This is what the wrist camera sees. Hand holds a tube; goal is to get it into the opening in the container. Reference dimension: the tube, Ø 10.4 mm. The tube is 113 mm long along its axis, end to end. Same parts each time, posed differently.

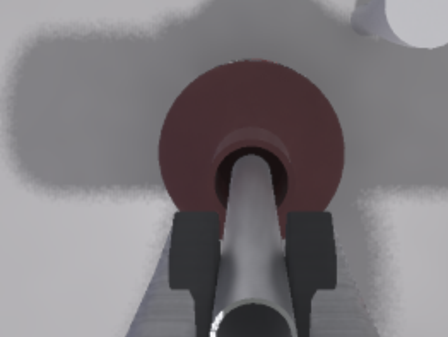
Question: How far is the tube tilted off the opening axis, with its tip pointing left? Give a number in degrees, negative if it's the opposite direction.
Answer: 0
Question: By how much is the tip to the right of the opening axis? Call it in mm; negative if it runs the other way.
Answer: 0
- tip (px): (251, 173)
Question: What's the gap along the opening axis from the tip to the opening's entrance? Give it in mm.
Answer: Unclear when looking along the axis: roughly 0 to 18 mm. A look from the side would settle it.

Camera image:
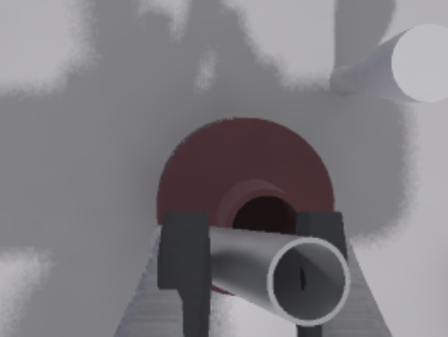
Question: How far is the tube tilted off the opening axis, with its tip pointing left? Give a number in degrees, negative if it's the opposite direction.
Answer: 8
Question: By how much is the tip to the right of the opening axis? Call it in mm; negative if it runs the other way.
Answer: -27
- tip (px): (170, 241)
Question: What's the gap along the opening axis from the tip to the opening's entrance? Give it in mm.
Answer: Unclear when looking along the axis: roughly 7 to 29 mm. A look from the side would settle it.

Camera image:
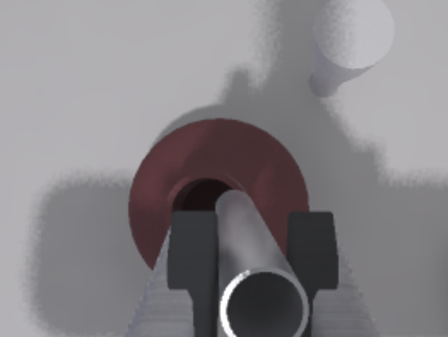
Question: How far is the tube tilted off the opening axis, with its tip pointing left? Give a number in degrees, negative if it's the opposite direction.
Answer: 4
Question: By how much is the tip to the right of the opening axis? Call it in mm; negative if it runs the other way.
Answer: 8
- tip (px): (234, 208)
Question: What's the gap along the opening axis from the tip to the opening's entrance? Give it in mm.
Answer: Unclear when looking along the axis: roughly 4 to 26 mm. A look from the side would settle it.

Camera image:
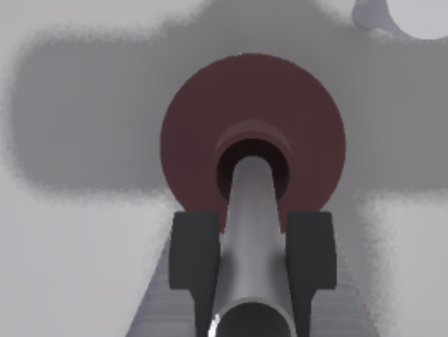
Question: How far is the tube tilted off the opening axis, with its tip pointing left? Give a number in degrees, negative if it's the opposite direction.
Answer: 0
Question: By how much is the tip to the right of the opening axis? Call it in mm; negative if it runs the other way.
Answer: 0
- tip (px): (252, 175)
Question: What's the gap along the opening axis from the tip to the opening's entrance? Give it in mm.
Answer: Unclear when looking along the axis: roughly 0 to 18 mm. A look from the side would settle it.

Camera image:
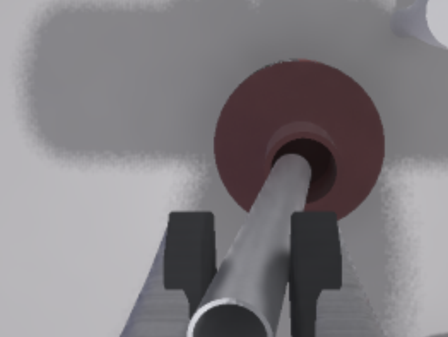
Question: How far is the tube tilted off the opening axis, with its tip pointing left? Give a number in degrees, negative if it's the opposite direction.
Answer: -5
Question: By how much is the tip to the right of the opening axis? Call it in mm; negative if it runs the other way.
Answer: -4
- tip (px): (291, 172)
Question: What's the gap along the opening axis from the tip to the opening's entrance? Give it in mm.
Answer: Unclear when looking along the axis: roughly 21 to 44 mm. A look from the side would settle it.

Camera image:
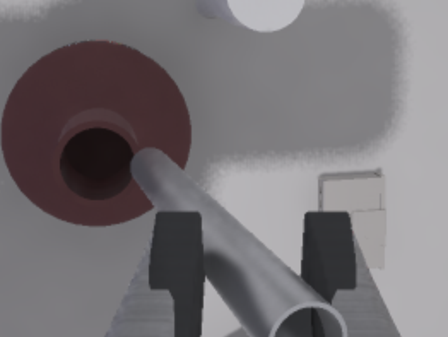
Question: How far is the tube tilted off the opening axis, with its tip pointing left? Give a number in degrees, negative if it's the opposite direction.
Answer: 6
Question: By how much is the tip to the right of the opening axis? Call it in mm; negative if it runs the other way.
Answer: 14
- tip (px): (149, 166)
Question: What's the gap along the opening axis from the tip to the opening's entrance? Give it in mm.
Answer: Unclear when looking along the axis: roughly 5 to 27 mm. A look from the side would settle it.

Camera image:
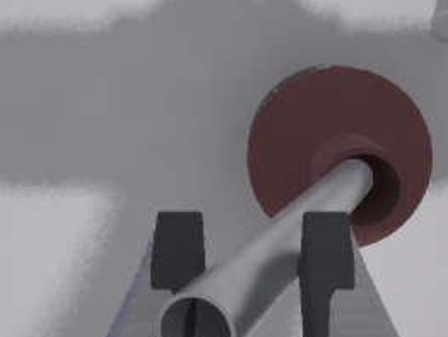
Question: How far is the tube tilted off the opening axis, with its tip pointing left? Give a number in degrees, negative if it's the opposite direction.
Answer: -17
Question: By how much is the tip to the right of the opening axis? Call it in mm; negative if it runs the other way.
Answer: -4
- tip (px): (353, 178)
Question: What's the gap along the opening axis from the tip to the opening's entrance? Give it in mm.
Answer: Unclear when looking along the axis: roughly 2 to 24 mm. A look from the side would settle it.

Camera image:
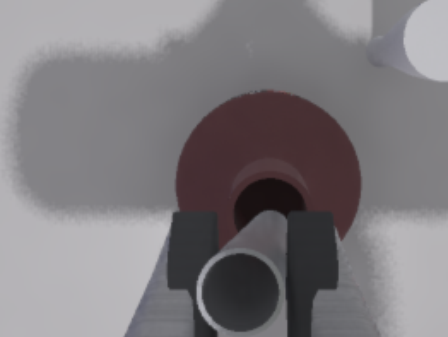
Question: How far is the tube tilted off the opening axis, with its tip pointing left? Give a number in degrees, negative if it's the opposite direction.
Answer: -2
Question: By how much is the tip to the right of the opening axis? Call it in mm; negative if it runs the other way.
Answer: 0
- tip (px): (270, 229)
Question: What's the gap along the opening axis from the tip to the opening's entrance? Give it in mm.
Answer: Unclear when looking along the axis: roughly 0 to 20 mm. A look from the side would settle it.
